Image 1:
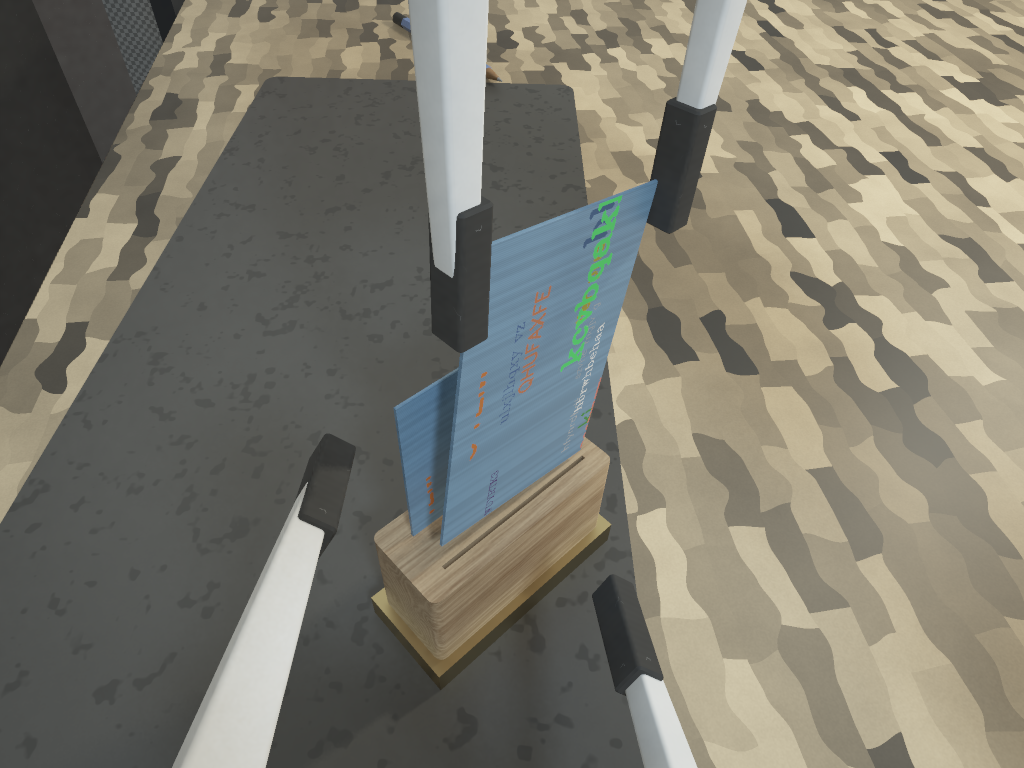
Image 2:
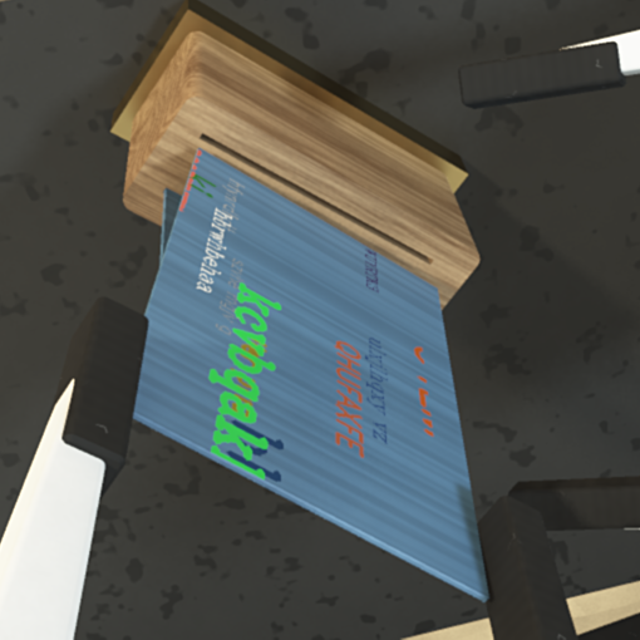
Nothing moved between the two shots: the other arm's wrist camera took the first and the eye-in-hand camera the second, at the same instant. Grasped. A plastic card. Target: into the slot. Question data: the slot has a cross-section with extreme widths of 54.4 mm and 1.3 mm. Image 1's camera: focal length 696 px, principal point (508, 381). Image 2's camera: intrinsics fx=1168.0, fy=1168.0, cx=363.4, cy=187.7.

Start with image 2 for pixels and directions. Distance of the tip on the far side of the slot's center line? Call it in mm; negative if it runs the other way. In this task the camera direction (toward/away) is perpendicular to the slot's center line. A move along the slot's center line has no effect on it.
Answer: 1
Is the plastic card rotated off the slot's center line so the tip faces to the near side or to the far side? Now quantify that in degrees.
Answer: 6° to the far side
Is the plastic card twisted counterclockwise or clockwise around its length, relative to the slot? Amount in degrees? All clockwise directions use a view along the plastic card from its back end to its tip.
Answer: 1° counterclockwise
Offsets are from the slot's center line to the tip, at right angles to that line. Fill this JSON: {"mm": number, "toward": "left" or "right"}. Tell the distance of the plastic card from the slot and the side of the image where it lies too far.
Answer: {"mm": 1, "toward": "left"}
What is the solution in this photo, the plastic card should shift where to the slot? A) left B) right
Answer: B
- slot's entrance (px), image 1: (518, 508)
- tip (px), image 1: (515, 493)
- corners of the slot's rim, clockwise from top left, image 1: (444, 563), (579, 457), (582, 459), (447, 567)
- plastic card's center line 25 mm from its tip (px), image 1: (529, 430)
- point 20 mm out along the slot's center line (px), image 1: (520, 465)
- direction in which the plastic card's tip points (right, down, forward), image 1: [-0.13, 0.74, 0.65]
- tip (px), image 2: (320, 221)
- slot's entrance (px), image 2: (321, 201)
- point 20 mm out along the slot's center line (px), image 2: (331, 253)
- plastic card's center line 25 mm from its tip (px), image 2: (318, 281)
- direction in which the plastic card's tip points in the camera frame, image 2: [-0.02, -0.38, 0.92]
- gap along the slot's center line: 6 mm
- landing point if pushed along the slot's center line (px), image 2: (317, 206)
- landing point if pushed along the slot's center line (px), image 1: (515, 505)
